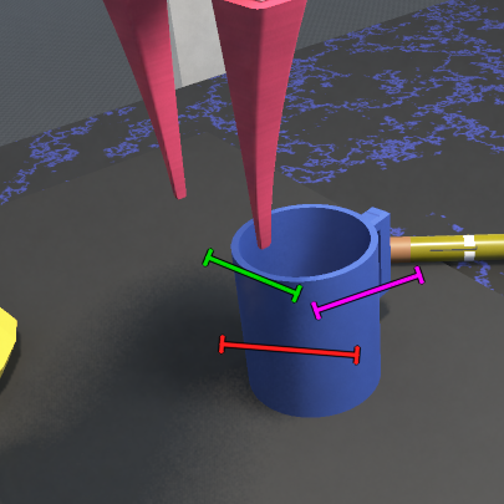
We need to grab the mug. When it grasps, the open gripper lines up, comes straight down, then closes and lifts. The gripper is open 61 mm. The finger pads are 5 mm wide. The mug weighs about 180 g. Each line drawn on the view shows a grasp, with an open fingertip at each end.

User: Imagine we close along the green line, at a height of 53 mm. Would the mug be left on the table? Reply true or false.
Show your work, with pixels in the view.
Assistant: Open fingertips: [207, 257] and [296, 293]
Way in: clear.
The fingers overlap it by 29 mm from their tips.
Width at the pads: 4 mm
Once gripped, the pads press on it about 5° from head-on.
Weight: about 180 g
Center of mass: [318, 312], 35 mm horizontally from the middle of where it's gripped
The pads can hold that.
Answer: false
